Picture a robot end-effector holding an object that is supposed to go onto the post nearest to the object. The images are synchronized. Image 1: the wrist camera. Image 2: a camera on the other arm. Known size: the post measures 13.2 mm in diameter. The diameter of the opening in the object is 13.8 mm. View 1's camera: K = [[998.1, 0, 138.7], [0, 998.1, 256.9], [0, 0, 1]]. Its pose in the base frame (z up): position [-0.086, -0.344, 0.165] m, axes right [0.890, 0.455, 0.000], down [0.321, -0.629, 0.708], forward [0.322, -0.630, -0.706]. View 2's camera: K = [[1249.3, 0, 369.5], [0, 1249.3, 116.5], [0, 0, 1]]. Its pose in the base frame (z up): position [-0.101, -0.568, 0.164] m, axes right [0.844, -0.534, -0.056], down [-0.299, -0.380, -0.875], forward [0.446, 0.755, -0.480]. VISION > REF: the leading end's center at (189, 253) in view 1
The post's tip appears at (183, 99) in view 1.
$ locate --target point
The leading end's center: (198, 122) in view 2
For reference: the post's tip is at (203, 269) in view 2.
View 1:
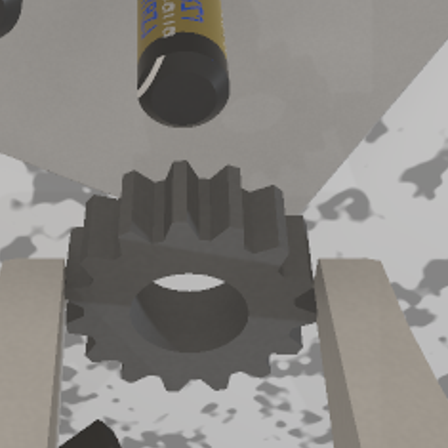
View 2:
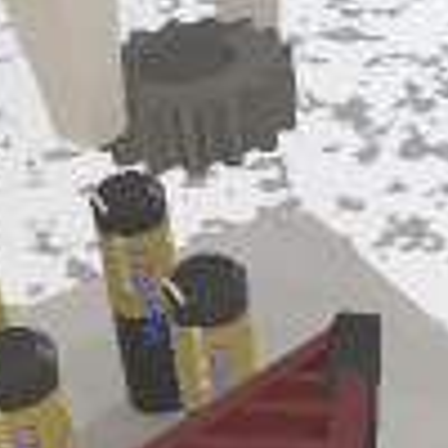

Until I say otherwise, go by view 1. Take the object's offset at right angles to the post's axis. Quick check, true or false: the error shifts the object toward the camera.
False
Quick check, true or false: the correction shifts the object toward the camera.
True
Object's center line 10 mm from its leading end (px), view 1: (189, 313)
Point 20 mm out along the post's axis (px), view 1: (188, 194)
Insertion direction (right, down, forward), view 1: [0.00, -0.71, 0.71]
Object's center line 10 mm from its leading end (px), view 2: (188, 61)
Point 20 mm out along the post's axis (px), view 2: (187, 160)
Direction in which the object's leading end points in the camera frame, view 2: [0.07, 0.86, 0.51]
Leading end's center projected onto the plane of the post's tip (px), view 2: (219, 275)
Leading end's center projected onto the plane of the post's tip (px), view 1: (182, 118)
